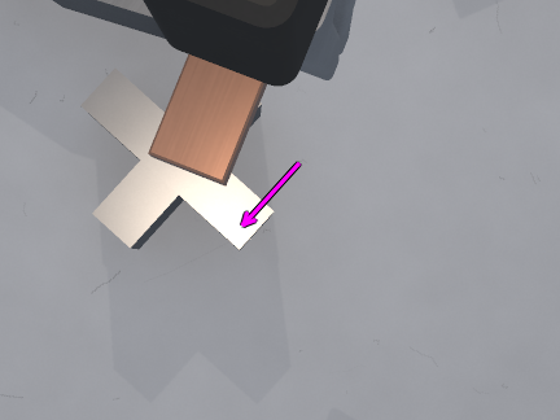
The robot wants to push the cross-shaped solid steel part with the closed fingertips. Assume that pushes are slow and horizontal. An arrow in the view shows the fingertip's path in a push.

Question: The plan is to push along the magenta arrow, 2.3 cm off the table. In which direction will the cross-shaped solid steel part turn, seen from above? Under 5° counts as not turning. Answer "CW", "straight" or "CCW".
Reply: CW
